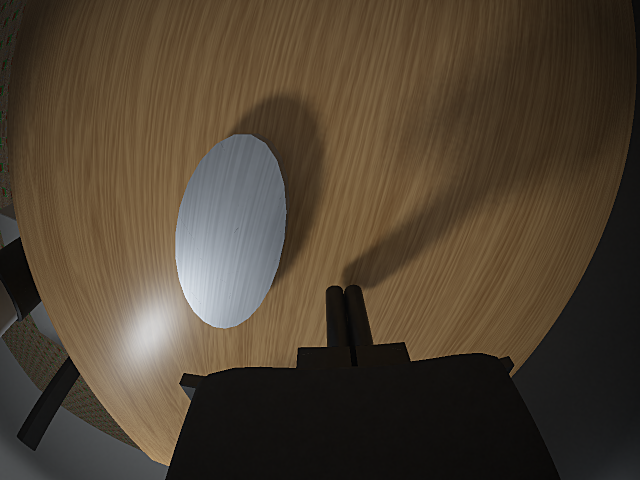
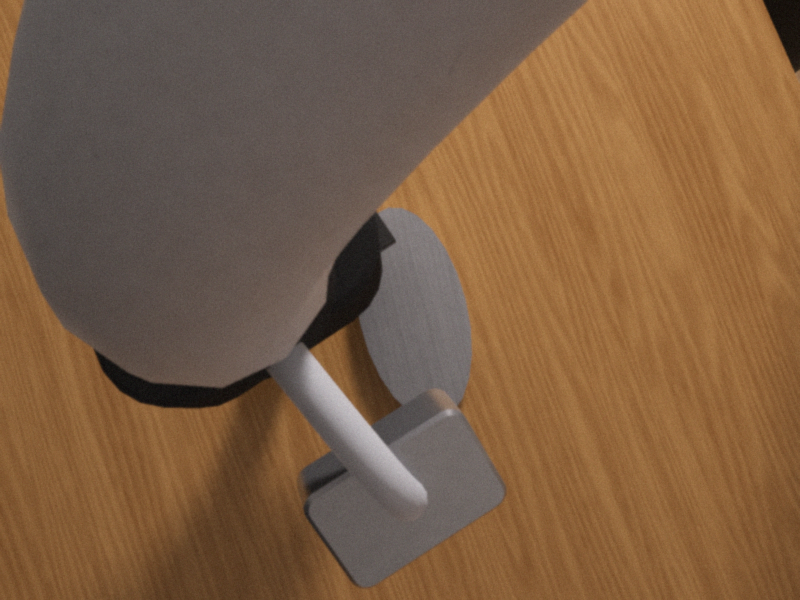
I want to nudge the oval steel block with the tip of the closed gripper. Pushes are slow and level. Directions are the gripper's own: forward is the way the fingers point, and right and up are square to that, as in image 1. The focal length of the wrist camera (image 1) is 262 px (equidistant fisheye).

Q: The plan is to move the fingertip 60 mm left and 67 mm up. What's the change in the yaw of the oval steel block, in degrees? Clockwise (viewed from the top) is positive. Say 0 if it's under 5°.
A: -47
